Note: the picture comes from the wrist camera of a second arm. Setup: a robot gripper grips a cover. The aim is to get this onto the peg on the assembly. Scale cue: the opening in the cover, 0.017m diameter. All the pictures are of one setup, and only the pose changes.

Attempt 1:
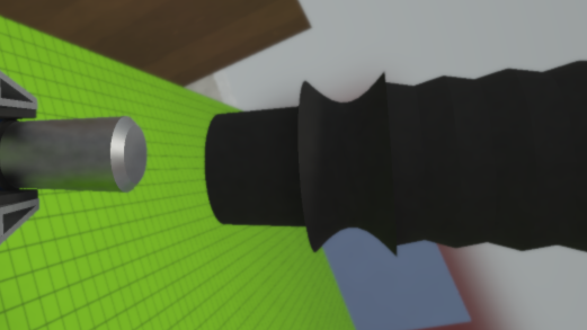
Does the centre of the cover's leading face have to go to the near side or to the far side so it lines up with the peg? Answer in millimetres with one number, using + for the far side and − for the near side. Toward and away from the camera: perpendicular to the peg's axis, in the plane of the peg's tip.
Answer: -1
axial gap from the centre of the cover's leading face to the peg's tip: 18 mm

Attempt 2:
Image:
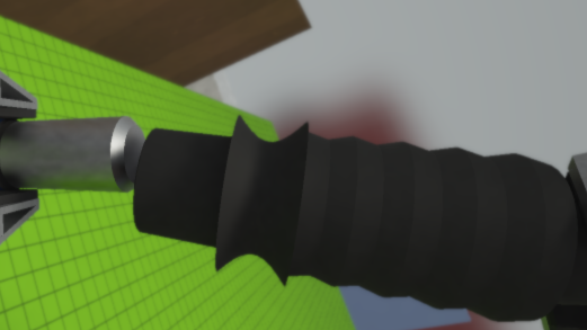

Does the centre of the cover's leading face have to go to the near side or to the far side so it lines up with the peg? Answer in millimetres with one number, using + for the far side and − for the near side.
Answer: 2
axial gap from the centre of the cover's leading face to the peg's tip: 4 mm

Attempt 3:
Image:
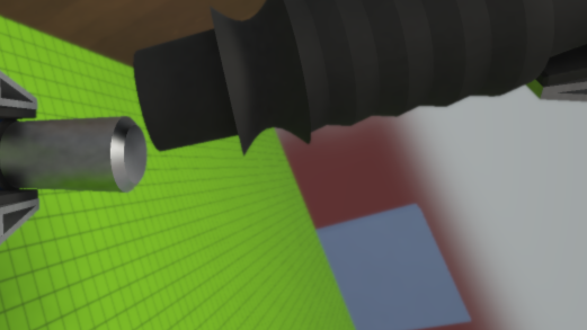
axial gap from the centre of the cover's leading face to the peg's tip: 3 mm

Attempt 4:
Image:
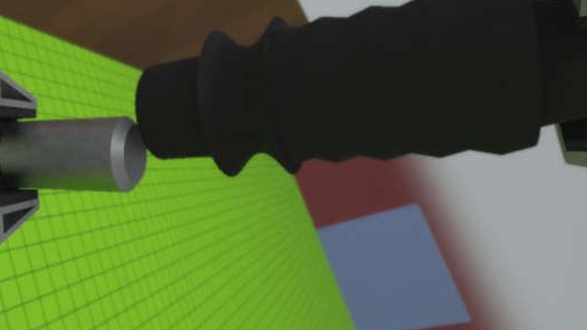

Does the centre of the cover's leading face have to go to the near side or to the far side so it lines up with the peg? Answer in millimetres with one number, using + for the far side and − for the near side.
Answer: -10
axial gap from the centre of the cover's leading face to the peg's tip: 2 mm
